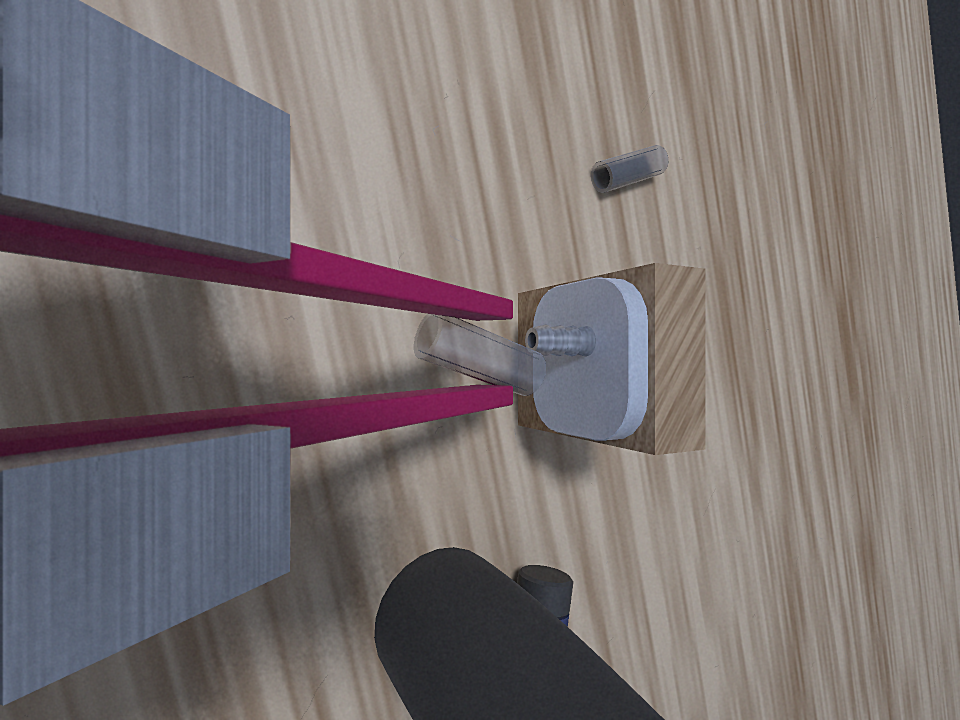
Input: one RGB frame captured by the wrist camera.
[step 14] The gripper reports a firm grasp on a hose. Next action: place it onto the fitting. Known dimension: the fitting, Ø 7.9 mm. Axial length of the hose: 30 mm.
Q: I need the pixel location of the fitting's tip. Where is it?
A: (531, 340)
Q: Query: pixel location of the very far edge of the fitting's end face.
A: (525, 340)
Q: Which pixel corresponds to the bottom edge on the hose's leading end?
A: (525, 396)
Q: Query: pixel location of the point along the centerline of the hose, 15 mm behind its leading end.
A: (482, 355)
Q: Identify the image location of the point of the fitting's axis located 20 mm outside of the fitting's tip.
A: (458, 338)
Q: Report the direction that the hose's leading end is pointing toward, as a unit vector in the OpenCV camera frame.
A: [0.79, 0.30, 0.54]
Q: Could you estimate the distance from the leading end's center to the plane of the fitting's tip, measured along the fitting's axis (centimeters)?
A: 0.19
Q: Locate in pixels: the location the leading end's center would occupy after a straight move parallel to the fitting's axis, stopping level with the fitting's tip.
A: (537, 374)
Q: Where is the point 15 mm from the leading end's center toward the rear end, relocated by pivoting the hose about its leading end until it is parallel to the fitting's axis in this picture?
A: (475, 374)
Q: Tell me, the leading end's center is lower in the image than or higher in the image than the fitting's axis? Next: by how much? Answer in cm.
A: 0.83 cm lower
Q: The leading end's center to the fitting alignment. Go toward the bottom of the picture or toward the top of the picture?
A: Up
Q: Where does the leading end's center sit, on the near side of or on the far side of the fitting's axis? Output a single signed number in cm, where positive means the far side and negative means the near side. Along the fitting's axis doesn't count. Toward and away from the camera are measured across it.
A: -0.25
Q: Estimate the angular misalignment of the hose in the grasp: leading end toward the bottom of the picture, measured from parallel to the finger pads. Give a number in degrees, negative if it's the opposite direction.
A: 18
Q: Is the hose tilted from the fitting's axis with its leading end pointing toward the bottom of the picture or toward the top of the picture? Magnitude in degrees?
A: 18 degrees down
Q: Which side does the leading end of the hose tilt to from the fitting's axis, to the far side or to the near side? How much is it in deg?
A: 7 degrees to the far side
